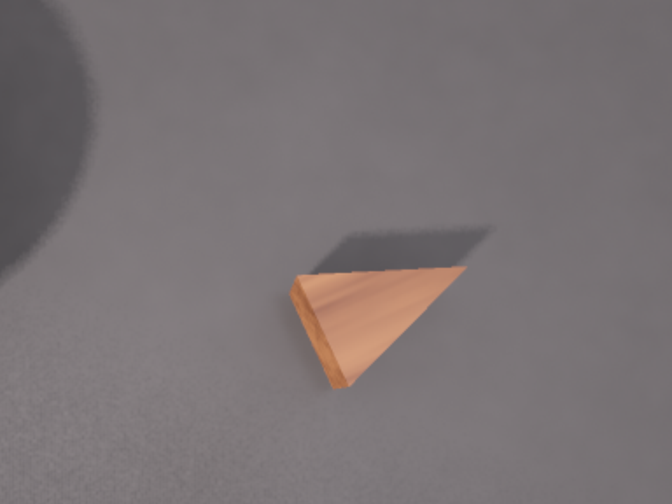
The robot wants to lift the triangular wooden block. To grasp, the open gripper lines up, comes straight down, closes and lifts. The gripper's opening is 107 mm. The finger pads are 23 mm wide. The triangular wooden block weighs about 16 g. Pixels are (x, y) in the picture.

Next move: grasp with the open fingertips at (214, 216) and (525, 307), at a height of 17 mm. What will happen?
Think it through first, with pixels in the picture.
Way in: clear.
The fingers overlap it by 11 mm from their tips.
Width at the pads: 29 mm
Once gripped, the pads press on it about 20° from head-on.
Weight: about 16 g
Center of mass: (361, 315), 16 mm horizontally from the middle of where it's gripped
The pads can hold that.
Answer: It's held firmly, and lifts cleanly.
